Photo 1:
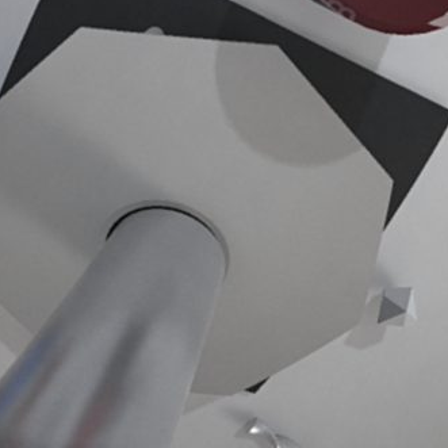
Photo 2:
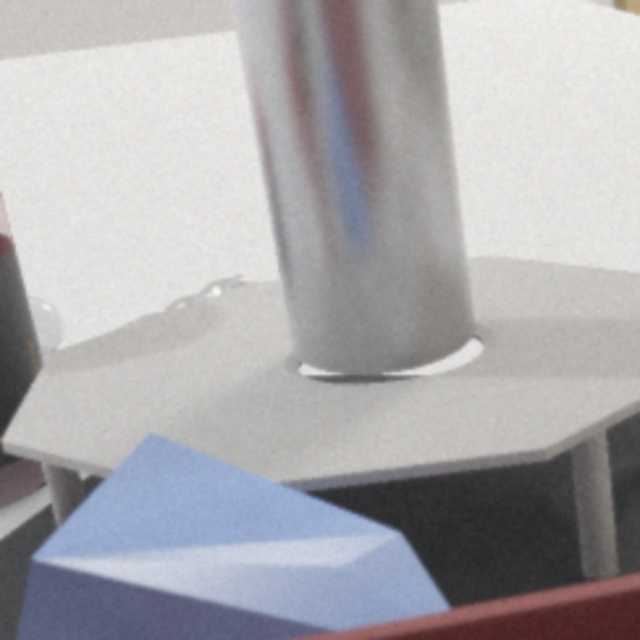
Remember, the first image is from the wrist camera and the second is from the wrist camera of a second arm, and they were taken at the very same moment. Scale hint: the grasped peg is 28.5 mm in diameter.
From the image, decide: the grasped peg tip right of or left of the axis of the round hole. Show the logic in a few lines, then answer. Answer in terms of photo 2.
Leading end at (384, 336), round hole at (390, 349)
Gap along the axis ≈ 1.8 mm
Pushed straight in, it lands at (386, 347)
Its miss has a component of 4.3 px left
Scale that way ≈ 6.47 px/mm
Offset = 4.3 / 6.47 = 0.7 mm
=> Left
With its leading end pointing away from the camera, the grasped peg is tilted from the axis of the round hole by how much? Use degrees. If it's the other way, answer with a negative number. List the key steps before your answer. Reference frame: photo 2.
Leading end at (384, 336)
30 mm back along its center line: (356, 145)
If it were straight, that would be at (355, 139)
The difference has a component of 4.3 px towards the camera
At about 1.2 px/mm, that's 4.3 / 1.2 = 3.6 mm
Its rear end leans asin(3.6 / 30) = 7° that way, so its leading end points away from the camera
=> 7
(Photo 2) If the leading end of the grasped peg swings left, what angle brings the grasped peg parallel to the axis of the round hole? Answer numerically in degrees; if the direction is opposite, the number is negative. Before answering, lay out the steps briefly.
Leading end at (384, 336)
30 mm back along its center line: (356, 145)
If it were straight, that would be at (355, 139)
The difference has a component of 0.5 px right
At about 6.87 px/mm, that's 0.5 / 6.87 = 0.1 mm
Its rear end leans asin(0.1 / 30) = 0° that way
=> 0
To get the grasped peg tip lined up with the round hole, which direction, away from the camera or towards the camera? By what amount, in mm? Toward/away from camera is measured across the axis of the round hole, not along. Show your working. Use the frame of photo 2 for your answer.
Photo 2: leading end at (384, 336), round hole at (390, 349)
Photo 1: leading end at (166, 259), round hole at (161, 257)
Let g be the gap along the axis, d the offset away from photo 2's camera, and s the offset to the right in photo 2
s ≈ -0.7 mm
In photo 2 it looks 2.1 mm out along the axis: 0.96 g + 0.28 d = 2.1
In photo 1 it looks 1.1 mm across the axis (right is positive): 0.98 d + 0.18 s = 1.1
Solving: g = 1.8 mm, d = 1.3 mm
=> Towards, 1.3 mm
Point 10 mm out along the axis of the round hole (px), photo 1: (155, 279)
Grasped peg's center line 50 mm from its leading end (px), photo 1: (90, 405)
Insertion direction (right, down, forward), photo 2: [0.08, 0.89, 0.45]
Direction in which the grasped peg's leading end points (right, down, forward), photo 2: [0.06, 0.83, 0.55]
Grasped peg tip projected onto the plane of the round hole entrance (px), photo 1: (166, 255)
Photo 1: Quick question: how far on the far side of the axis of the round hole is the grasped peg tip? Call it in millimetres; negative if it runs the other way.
-0.9
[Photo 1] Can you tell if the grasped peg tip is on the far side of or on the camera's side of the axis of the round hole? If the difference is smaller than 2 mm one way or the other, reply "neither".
neither
